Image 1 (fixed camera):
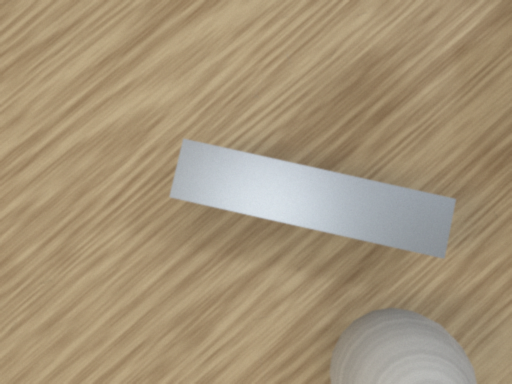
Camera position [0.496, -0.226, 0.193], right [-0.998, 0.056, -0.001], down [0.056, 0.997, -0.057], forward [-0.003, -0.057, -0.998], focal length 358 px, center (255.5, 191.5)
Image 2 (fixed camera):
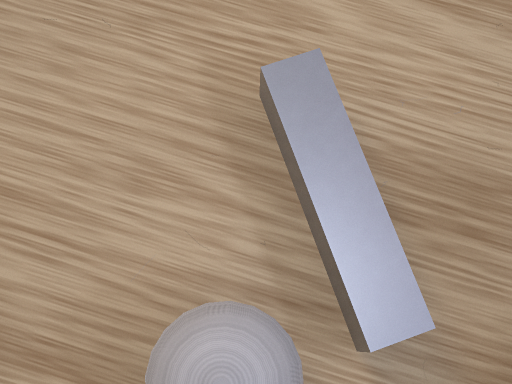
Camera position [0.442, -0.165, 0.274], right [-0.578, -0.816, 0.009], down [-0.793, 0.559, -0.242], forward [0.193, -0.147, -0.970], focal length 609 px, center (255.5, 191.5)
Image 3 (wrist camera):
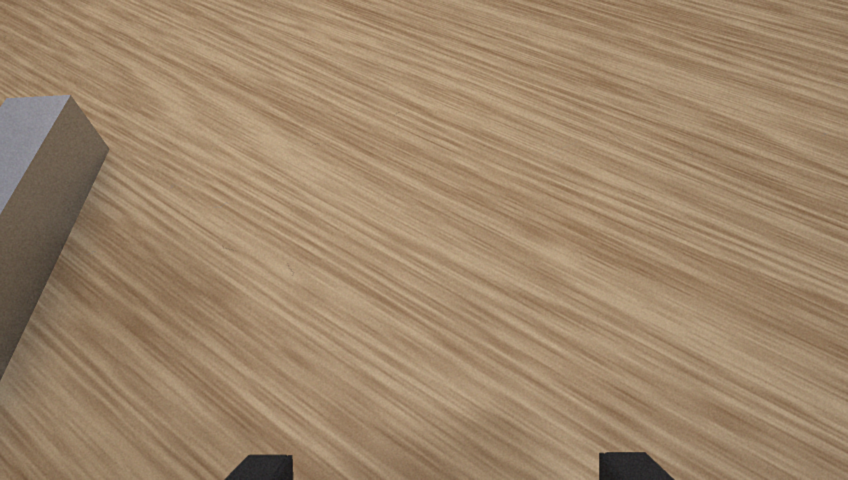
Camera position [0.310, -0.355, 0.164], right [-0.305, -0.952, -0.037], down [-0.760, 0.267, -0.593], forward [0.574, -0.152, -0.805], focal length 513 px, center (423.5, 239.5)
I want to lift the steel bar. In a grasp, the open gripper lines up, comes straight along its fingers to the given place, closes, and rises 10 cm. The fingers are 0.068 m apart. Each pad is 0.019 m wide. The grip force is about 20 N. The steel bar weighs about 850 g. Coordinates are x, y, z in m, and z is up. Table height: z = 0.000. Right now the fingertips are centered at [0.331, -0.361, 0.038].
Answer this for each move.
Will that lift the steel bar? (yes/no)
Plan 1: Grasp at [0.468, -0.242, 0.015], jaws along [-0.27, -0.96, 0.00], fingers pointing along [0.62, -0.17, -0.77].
yes
